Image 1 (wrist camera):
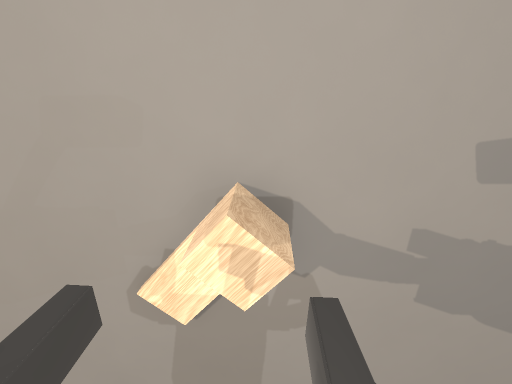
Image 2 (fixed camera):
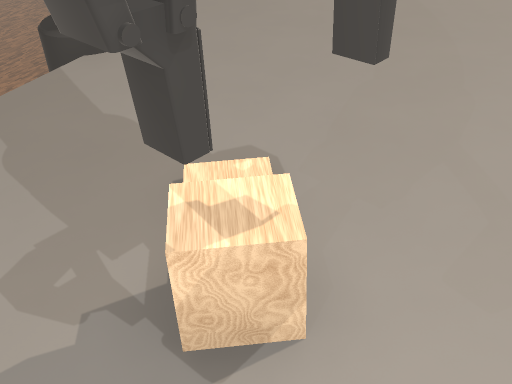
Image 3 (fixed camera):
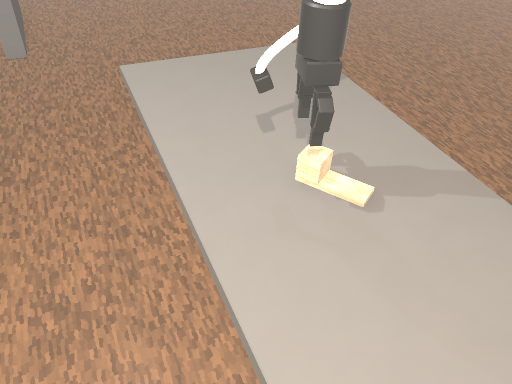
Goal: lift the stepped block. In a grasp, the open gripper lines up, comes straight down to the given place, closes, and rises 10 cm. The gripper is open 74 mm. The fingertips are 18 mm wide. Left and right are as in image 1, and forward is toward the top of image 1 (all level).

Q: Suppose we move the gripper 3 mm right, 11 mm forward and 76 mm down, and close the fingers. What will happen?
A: It slips out as the fingers close.

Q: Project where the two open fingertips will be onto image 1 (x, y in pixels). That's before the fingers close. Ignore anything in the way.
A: (174, 195) and (295, 199)

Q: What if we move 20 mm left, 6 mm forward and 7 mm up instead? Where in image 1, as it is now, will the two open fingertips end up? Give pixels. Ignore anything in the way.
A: (19, 305) and (247, 317)

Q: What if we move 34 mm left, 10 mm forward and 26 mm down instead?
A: (53, 239) and (221, 246)

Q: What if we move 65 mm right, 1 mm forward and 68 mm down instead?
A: (276, 218) and (404, 223)

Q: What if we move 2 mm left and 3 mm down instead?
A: (97, 298) and (299, 308)

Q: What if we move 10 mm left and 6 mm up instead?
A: (58, 318) and (279, 329)

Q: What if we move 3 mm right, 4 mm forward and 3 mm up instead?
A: (98, 302) and (317, 313)

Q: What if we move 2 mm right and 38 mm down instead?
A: (149, 245) and (300, 252)
